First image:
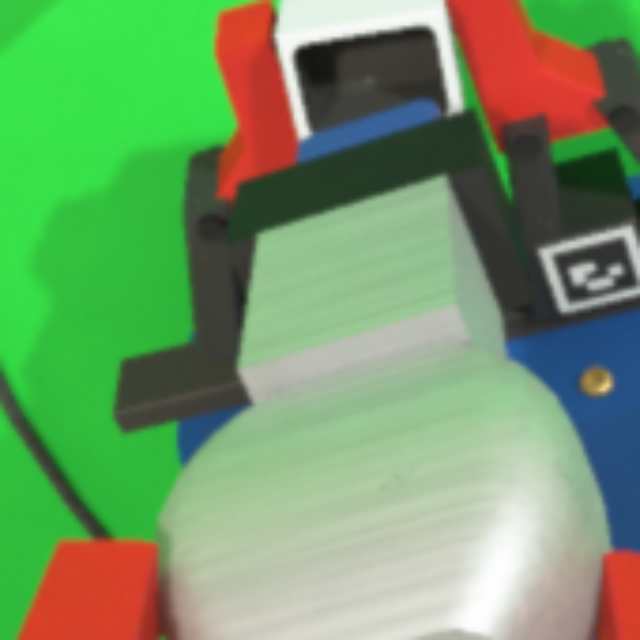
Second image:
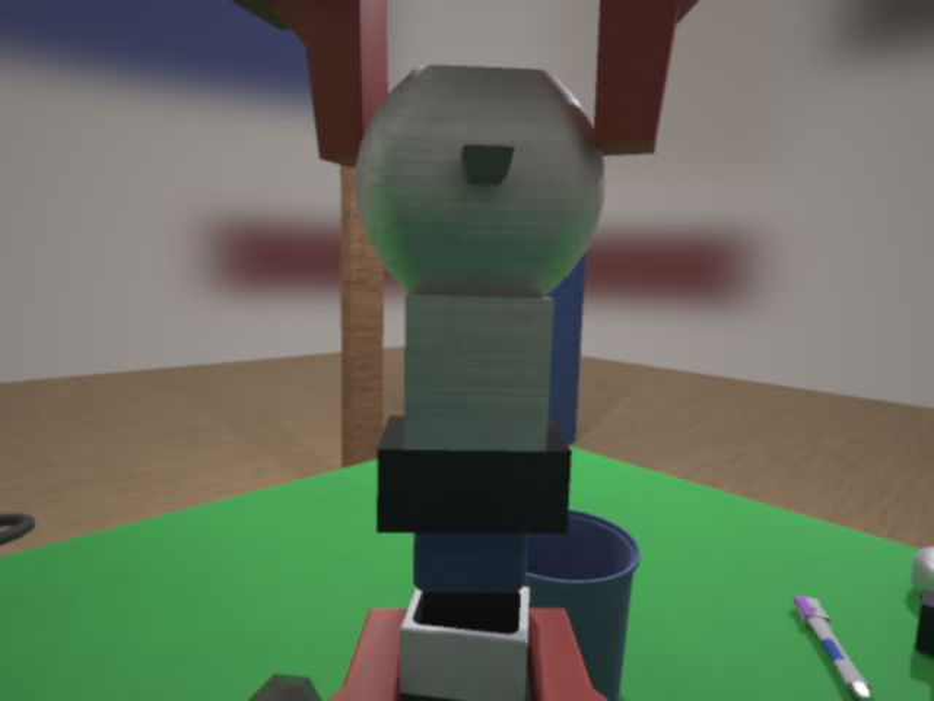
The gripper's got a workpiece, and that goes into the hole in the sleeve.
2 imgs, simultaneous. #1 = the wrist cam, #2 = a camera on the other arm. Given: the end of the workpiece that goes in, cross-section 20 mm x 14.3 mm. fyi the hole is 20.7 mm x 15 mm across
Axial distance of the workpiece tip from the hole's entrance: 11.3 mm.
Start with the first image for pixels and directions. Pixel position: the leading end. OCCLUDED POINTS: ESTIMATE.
(381,159)
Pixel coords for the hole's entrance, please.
(371,81)
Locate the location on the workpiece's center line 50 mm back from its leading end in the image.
(380,405)
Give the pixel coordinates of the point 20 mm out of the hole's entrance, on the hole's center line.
(369,151)
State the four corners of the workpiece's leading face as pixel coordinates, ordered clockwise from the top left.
(297,138), (431,95), (464,180), (333,221)
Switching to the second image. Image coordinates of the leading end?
(468,570)
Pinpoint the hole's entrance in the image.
(468,605)
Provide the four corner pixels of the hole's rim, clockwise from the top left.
(425,580), (521,589), (519,635), (410,623)
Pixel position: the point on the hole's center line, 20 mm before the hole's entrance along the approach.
(471,512)
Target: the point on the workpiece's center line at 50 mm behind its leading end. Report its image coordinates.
(476,302)
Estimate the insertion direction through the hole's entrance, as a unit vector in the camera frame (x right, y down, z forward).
[-0.03, 0.99, 0.15]
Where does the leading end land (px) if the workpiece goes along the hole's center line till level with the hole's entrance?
(466,625)
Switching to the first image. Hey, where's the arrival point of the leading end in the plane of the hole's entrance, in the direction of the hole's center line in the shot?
(381,119)
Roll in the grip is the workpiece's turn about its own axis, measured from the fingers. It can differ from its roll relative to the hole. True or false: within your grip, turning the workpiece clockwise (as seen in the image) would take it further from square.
False
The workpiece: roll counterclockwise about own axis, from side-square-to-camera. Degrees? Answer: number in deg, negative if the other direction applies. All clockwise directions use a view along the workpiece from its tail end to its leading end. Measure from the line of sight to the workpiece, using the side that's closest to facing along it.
20
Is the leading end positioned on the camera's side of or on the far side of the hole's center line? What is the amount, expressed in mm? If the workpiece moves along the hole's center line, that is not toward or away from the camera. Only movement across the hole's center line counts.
Far side, 6.1 mm
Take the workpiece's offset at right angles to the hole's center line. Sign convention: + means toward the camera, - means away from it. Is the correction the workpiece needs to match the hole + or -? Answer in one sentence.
The correction is +.
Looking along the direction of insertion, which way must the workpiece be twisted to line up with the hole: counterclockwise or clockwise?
clockwise
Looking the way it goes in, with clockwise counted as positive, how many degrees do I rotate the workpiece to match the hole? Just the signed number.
+10
